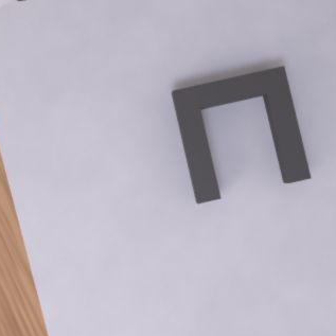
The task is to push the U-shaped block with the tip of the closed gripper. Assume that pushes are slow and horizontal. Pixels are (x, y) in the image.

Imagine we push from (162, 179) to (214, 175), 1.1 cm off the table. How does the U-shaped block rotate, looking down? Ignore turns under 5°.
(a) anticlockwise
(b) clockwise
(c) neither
a
